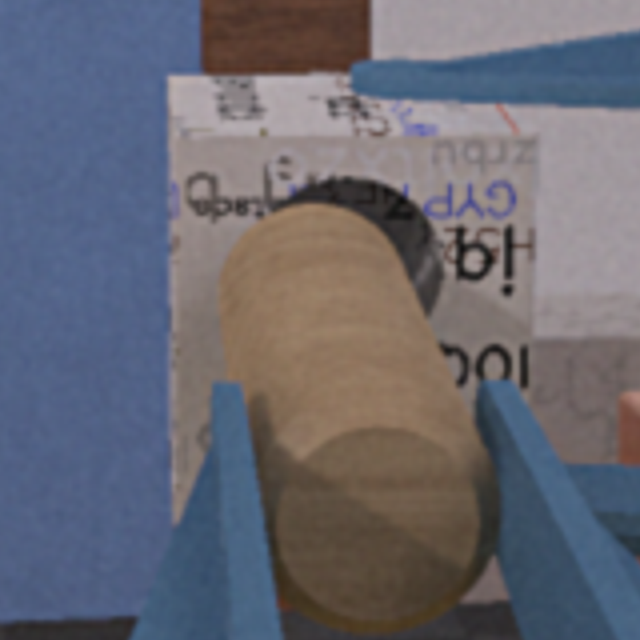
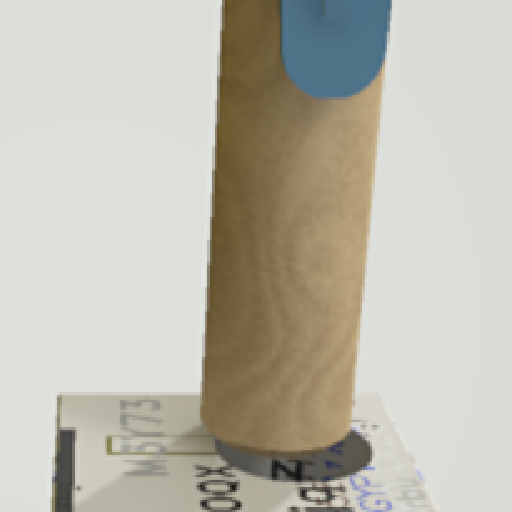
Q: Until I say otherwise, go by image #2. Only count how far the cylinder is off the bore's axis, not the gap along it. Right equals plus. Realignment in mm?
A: 2 mm
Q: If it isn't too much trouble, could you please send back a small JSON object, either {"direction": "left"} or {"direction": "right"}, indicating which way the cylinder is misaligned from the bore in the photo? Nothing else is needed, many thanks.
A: {"direction": "left"}
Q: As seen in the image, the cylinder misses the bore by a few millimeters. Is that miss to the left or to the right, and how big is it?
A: To the left, 2 mm
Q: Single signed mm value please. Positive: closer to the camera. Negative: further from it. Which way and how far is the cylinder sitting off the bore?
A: -3
